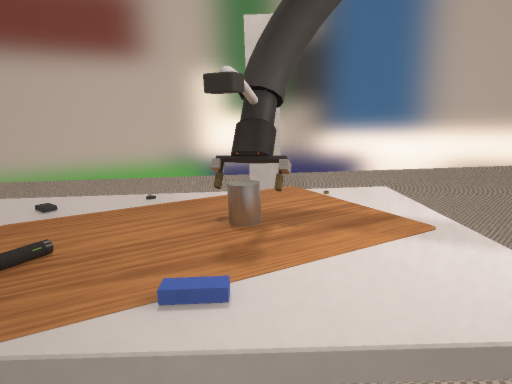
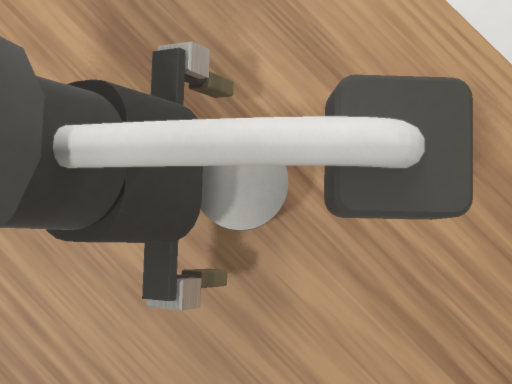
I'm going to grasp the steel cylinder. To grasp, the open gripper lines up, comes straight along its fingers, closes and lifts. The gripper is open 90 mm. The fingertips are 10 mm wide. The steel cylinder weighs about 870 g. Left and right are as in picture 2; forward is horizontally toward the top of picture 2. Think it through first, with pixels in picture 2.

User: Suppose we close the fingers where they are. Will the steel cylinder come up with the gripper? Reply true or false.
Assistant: Open fingertips: (217, 269) and (223, 97)
Their height above the table: 49 mm
Way in: clear.
The fingers overlap it by 16 mm from their tips.
Width at the pads: 46 mm
Once gripped, the pads press on it about 15° from head-on.
Weight: about 870 g
Center of mass: (241, 186)
The pads can hold that.
Answer: true
